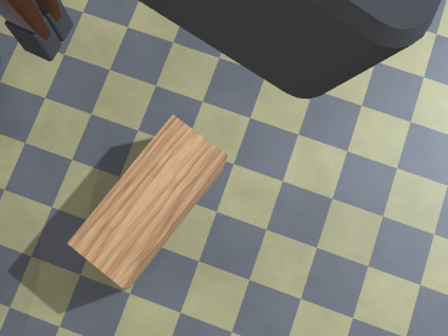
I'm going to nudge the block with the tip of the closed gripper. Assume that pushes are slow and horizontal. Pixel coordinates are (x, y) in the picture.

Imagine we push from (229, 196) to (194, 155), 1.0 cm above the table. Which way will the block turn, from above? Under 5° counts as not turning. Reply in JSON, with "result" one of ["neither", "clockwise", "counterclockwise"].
{"result": "counterclockwise"}
